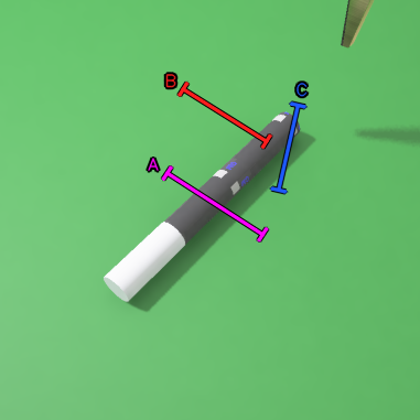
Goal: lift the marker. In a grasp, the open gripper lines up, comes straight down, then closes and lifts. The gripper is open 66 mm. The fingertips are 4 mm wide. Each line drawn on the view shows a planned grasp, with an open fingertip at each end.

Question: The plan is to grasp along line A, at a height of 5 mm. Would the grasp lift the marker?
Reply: Yes
